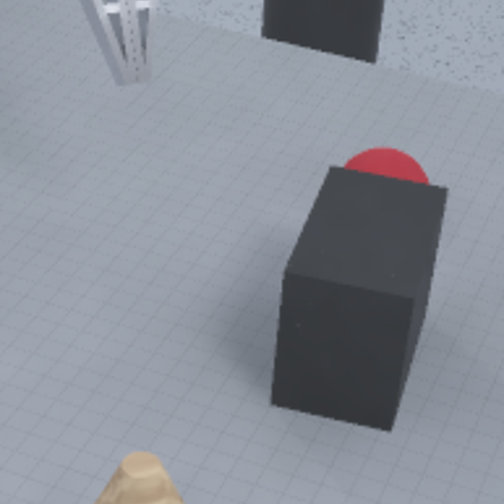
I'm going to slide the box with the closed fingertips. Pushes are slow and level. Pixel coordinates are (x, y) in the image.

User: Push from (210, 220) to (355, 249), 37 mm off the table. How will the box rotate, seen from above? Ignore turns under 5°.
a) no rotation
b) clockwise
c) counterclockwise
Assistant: b
